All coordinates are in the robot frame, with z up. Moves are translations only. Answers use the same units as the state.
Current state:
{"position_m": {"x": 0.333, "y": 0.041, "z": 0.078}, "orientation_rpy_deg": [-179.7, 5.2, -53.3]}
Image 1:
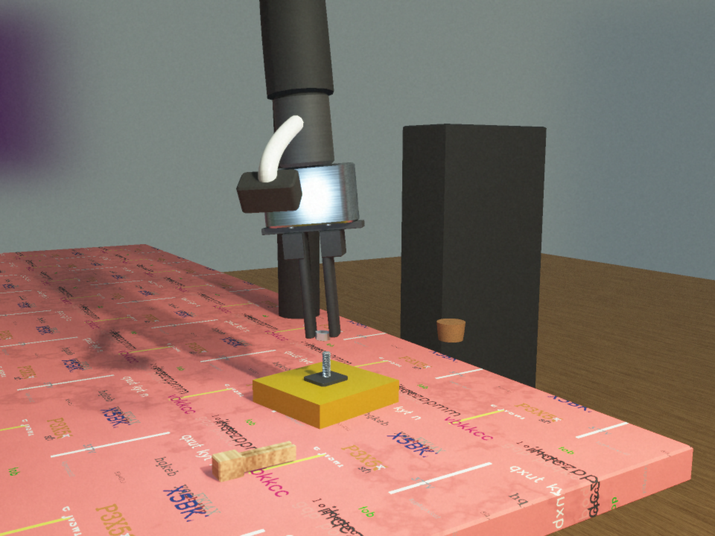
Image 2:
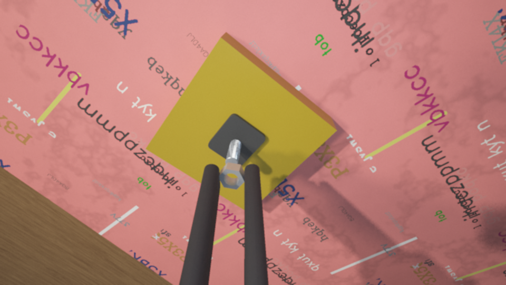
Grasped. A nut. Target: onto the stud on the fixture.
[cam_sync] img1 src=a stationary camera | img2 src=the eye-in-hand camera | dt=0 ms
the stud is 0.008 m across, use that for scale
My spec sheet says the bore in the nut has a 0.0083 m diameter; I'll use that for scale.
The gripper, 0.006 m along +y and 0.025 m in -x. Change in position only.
{"x": -0.025, "y": 0.006, "z": 0.000}
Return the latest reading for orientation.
[-179.7, 5.2, -53.3]
